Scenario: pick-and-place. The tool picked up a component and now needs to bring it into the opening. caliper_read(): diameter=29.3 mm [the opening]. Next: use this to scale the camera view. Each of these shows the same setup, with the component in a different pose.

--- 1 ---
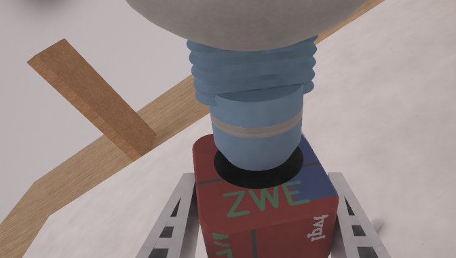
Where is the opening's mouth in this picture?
(258, 157)

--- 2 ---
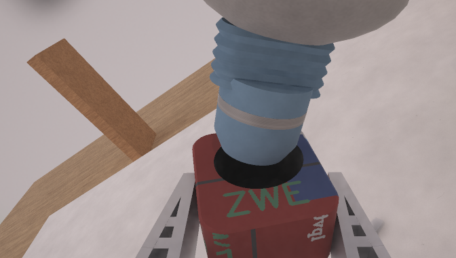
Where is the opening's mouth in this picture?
(258, 157)

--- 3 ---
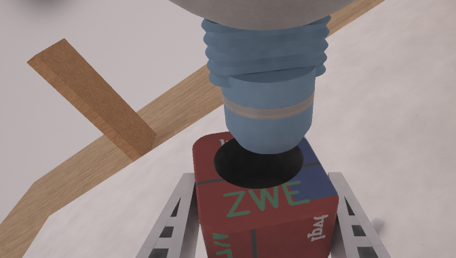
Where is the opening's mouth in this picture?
(258, 157)

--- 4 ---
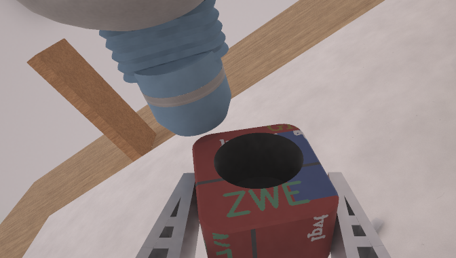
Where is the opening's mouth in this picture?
(258, 157)

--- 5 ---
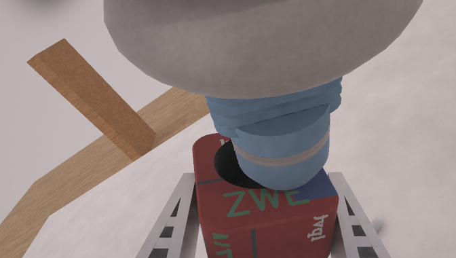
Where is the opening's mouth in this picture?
(258, 157)

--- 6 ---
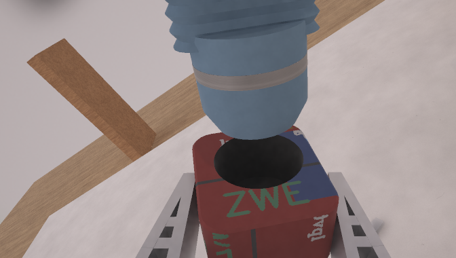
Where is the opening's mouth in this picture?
(258, 157)

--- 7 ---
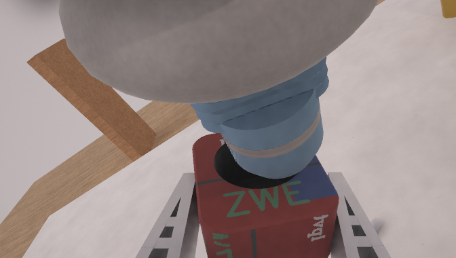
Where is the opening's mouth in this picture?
(258, 157)

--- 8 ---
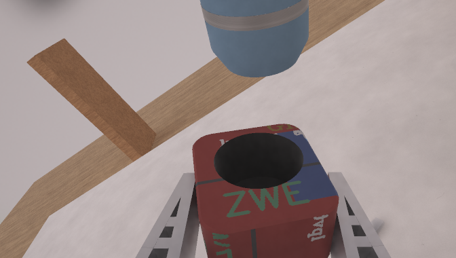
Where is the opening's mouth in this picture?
(258, 157)
